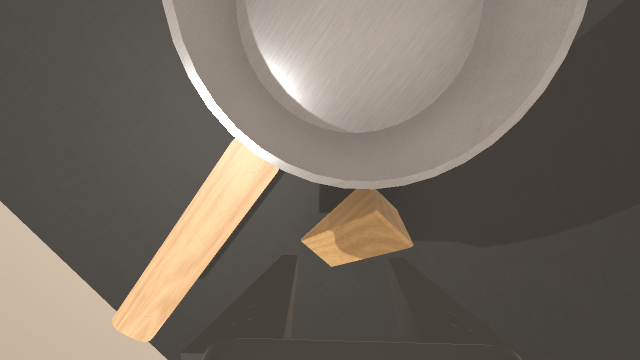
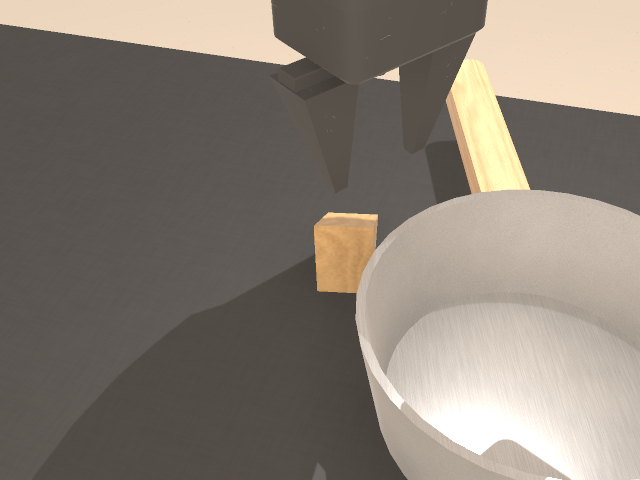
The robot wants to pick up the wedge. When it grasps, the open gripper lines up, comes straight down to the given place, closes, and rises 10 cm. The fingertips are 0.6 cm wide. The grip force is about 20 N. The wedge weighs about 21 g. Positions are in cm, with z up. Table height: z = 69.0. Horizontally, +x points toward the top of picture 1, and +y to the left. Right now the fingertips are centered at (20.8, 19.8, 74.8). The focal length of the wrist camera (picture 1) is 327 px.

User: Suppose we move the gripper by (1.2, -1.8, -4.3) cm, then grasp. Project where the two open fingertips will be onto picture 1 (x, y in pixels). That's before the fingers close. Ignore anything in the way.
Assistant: (335, 197) and (406, 199)

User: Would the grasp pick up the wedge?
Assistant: No

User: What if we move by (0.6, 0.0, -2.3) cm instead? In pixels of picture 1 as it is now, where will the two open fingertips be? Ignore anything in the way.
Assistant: (301, 223) and (379, 225)

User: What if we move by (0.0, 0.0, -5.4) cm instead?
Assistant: (304, 208) and (370, 210)

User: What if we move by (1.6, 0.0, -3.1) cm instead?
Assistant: (301, 199) and (378, 201)

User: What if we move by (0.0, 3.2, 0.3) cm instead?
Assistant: (224, 264) and (314, 267)

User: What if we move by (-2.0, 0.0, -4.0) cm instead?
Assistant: (304, 250) and (371, 251)

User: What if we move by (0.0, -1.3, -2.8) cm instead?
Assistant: (326, 229) and (401, 231)

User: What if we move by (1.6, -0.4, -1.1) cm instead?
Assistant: (308, 216) and (394, 219)
